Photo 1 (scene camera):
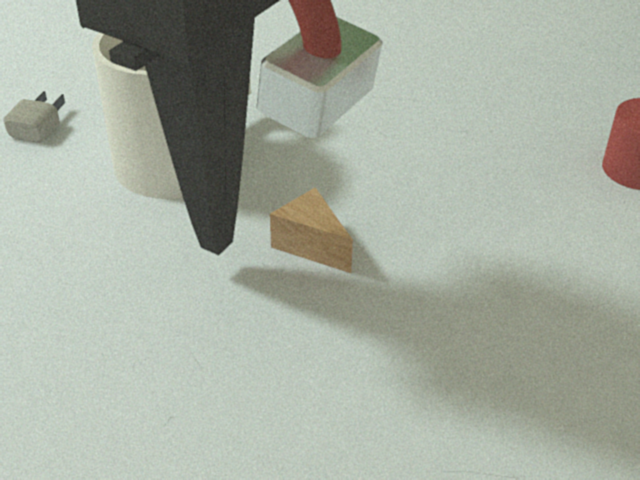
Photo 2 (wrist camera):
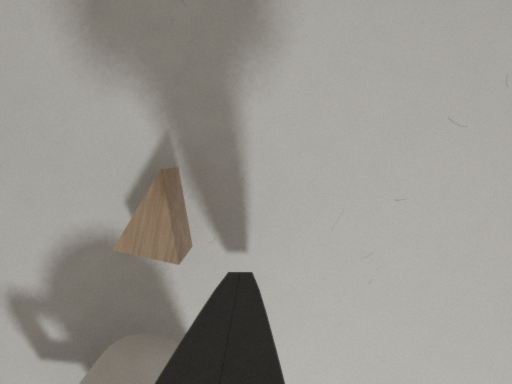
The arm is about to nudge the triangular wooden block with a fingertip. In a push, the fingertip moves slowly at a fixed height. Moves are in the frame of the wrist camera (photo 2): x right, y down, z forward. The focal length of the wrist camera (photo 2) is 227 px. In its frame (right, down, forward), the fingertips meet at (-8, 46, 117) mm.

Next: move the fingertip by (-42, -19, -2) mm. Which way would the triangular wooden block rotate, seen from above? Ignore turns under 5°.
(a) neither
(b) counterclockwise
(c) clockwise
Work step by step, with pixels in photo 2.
The push goes from (240, 280) to (157, 243).
In photo 2, it goes mostly left.
The center of mass is at (160, 222).
The push's line passes below the center of mass.
Pushing left, below the center of mass, turns it clockwise.
Answer: c
